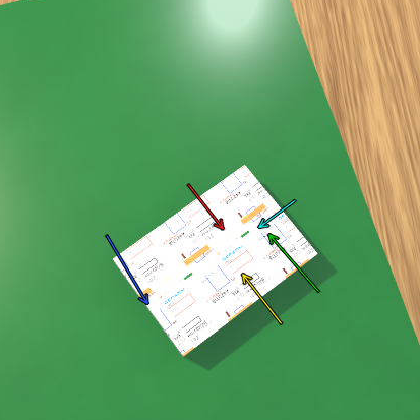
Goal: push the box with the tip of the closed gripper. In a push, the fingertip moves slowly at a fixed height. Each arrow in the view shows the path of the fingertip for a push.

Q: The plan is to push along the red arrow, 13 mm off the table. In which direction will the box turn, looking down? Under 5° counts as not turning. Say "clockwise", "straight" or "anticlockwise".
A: clockwise

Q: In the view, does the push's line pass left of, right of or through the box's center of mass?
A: Right of it

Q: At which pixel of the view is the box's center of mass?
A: (214, 259)
